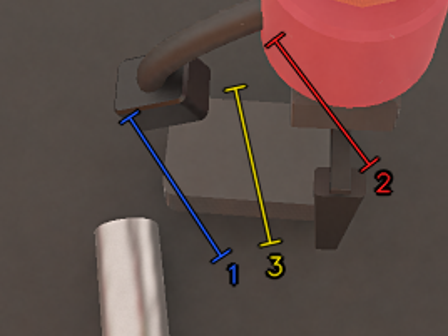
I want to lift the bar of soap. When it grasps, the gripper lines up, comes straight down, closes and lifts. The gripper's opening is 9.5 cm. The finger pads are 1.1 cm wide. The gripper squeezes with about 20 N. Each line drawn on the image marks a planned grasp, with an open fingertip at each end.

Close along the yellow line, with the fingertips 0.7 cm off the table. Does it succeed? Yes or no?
Yes
